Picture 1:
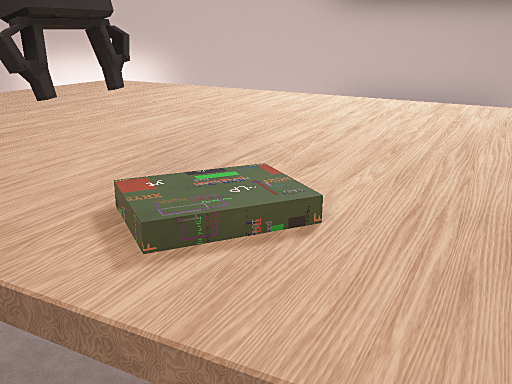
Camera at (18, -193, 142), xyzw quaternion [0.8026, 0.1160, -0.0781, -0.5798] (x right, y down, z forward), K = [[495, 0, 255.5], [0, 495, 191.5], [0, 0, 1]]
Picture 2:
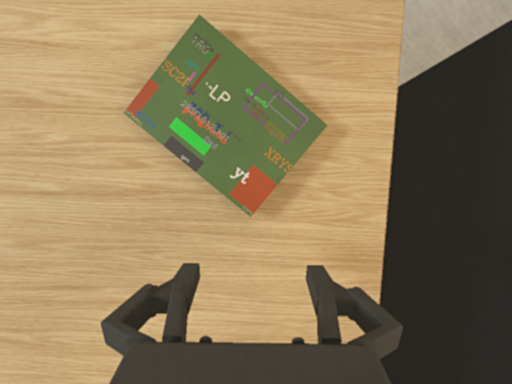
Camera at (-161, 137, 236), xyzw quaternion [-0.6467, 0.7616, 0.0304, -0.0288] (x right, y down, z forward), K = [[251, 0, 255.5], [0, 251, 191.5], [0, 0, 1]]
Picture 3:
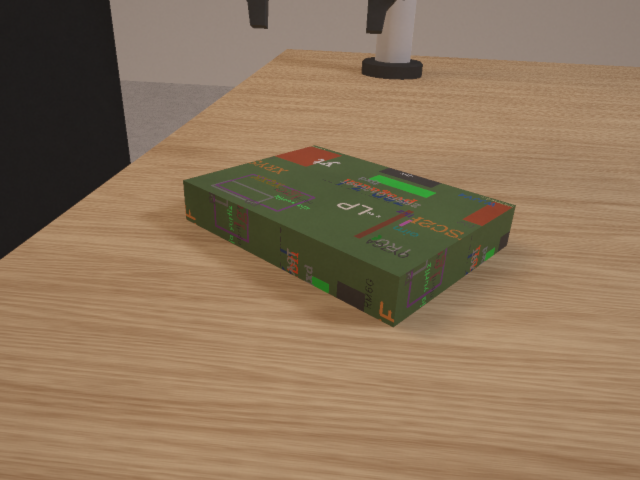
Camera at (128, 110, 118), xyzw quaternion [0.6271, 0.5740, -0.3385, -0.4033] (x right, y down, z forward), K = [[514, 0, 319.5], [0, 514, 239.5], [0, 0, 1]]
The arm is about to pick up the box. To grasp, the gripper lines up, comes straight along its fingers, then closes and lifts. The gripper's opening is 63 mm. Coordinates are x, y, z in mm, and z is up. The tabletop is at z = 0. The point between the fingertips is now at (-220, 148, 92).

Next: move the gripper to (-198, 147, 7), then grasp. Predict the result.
It slips out as the fingers close.

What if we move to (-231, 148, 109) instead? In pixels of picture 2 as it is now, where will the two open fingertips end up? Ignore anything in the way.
(196, 303) and (315, 305)

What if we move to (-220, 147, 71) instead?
(208, 258) and (302, 259)

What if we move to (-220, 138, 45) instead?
(225, 245) and (306, 246)

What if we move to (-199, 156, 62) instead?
(193, 228) and (282, 229)

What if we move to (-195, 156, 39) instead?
(198, 216) and (277, 217)

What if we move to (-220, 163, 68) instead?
(187, 260) and (278, 261)

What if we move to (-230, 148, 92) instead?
(203, 287) and (308, 288)

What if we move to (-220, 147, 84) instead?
(203, 265) and (304, 267)
